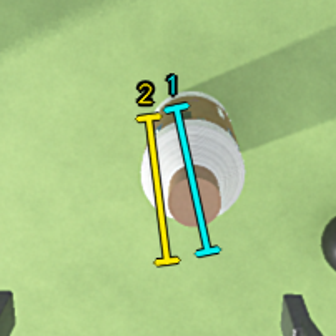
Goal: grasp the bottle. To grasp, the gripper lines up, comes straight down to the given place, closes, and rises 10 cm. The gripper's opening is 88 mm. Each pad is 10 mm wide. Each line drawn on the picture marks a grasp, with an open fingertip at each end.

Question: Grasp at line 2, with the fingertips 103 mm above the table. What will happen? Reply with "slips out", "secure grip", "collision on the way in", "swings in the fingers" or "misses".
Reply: slips out
